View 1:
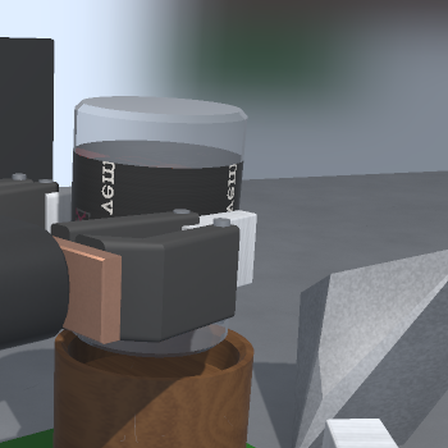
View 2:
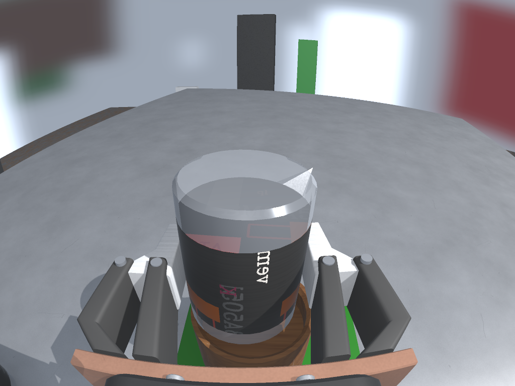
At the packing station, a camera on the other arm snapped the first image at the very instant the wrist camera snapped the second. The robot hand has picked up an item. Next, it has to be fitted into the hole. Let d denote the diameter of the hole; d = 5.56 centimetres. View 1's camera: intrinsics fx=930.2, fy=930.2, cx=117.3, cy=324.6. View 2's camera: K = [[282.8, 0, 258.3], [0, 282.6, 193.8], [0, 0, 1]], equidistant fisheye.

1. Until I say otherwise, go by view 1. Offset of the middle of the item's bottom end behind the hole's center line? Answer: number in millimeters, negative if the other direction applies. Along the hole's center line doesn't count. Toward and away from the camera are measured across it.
4

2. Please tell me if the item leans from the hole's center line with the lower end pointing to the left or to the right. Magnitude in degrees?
left, 1 degree

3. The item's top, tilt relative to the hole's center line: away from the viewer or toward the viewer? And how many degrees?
toward, 1 degree

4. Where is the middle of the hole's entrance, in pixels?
(153, 344)

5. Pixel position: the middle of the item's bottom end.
(147, 330)

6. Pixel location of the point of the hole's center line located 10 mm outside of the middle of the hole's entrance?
(155, 314)

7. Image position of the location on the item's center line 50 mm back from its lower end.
(156, 178)

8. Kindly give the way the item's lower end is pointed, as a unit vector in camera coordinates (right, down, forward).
[-0.05, 0.94, 0.33]

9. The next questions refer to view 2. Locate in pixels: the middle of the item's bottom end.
(243, 302)

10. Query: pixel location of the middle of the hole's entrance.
(252, 308)

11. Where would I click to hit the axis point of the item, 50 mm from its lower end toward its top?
(243, 223)

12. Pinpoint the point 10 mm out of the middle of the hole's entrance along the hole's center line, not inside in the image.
(252, 296)

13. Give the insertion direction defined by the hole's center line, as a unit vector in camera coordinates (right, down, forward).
[-0.01, 0.87, 0.50]

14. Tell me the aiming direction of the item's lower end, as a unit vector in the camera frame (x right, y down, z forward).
[-0.04, 0.87, 0.50]

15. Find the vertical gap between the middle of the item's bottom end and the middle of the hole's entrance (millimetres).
3 mm

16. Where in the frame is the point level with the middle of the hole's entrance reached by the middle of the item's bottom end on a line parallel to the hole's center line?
(243, 306)

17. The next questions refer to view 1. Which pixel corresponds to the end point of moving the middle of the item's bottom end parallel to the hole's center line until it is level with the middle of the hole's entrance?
(146, 339)

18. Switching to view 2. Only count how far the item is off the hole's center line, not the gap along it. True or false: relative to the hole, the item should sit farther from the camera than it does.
False

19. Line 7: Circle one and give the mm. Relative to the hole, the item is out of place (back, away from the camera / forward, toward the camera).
Back, away from the camera, 1 mm

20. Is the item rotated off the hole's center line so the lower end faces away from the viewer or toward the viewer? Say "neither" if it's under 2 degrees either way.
neither
